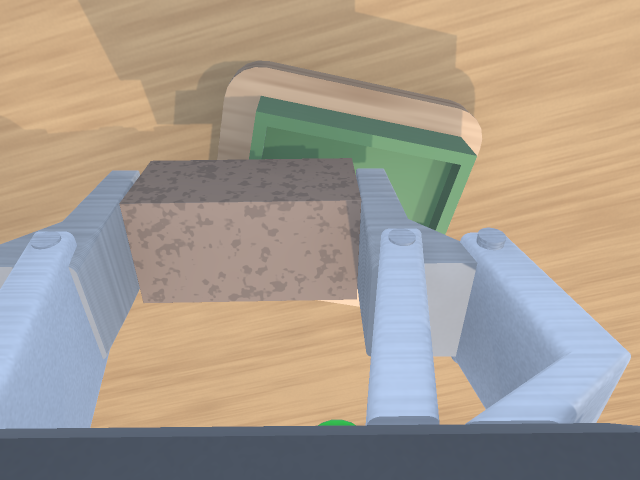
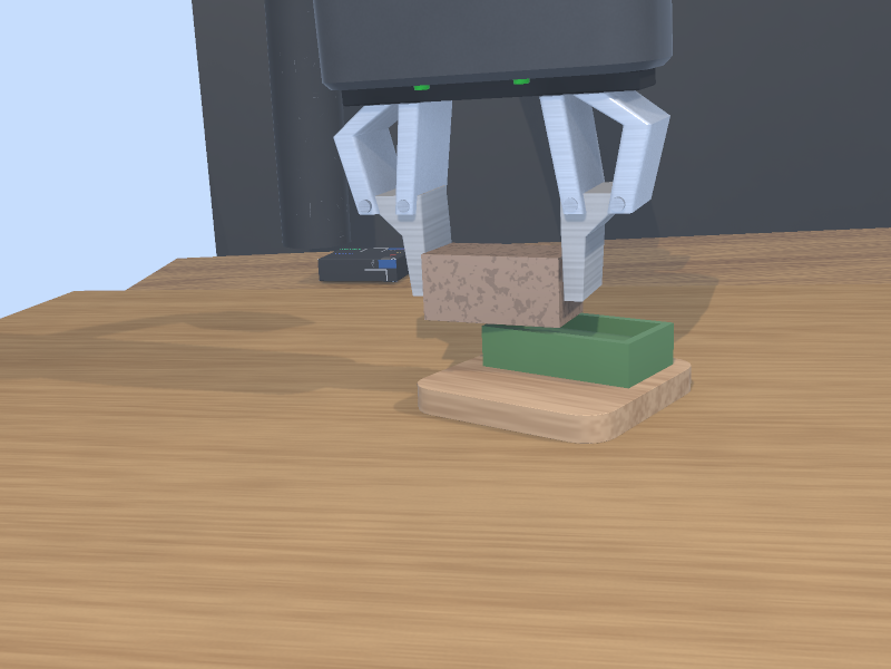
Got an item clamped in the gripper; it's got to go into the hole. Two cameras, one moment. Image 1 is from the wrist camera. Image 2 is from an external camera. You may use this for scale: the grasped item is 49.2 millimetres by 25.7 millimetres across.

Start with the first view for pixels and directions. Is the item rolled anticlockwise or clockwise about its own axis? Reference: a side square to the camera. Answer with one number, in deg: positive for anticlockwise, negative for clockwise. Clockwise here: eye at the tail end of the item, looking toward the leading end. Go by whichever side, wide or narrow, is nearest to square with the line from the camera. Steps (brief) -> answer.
Across its leading end, its midline runs from (160, 207) to (350, 204)
Square to the camera, that would run from (158, 186) to (346, 224)
So it's rolled about 14° anticlockwise
Answer: 14
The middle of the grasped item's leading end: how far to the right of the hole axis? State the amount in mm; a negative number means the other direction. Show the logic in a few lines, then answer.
Leading end at (255, 205), hole at (353, 193)
Gap along the axis ≈ 2.1 mm
Pushed straight in, it lands at (256, 202)
Its miss has a component of 97.3 px to the left
Scale that way ≈ 3.82 px/mm
Offset = 97.3 / 3.82 = 25.5 mm
Answer: -25.5
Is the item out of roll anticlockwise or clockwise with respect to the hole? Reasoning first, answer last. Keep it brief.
Across its leading end, its midline runs from (160, 207) to (350, 204)
Matched to the hole, that would run from (158, 188) to (347, 222)
So it's rolled about 12° anticlockwise
Answer: anticlockwise
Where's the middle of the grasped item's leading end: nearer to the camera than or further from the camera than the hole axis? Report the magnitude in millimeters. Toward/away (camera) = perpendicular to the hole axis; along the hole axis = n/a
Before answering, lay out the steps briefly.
The first view: leading end at (255, 205), hole at (353, 193)
The second view: leading end at (504, 315), hole at (576, 324)
Let g be the gap along the axis, d the offset away from the first view's camera, and s the offset to the right in the first view
s ≈ -25.5 mm
In the first view it looks -1.9 mm out along the axis: 0.44 g + 0.87 d + 0.21 s = -1.9
In the second view it looks 3.4 mm out along the axis: 0.97 g - 0.22 d - 0.07 s = 3.4
Solving: g = 2.3 mm, d = 2.8 mm
Answer: further, 2.8 mm
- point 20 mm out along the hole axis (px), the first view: (361, 232)
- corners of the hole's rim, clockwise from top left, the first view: (266, 126), (461, 164), (427, 250), (251, 220)
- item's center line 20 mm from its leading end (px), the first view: (247, 247)
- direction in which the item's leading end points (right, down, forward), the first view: [-0.02, -0.51, 0.86]
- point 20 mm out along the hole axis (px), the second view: (575, 266)
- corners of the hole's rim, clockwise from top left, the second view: (494, 324), (535, 309), (661, 323), (624, 340)
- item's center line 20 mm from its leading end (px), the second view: (502, 258)
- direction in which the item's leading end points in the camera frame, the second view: [0.04, 0.97, 0.23]
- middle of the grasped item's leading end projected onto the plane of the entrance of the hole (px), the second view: (504, 321)
